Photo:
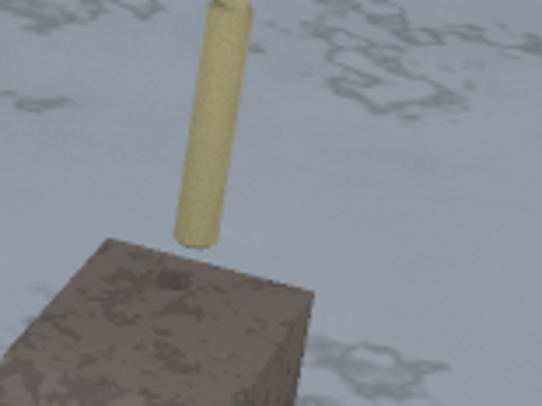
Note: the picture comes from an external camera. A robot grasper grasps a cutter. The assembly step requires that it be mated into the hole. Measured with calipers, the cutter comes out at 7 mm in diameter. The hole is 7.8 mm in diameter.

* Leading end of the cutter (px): (194, 241)
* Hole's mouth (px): (166, 279)
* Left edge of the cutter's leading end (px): (177, 238)
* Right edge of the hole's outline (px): (191, 283)
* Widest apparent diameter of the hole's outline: 50 px
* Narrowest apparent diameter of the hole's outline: 22 px
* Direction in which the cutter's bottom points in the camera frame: [-0.10, 0.90, 0.42]
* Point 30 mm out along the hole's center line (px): (193, 102)
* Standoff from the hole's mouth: 0.0069 m
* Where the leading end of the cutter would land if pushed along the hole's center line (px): (188, 281)
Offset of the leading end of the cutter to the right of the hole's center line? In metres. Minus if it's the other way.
0.0034
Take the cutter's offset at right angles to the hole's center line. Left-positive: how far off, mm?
-3.4 mm
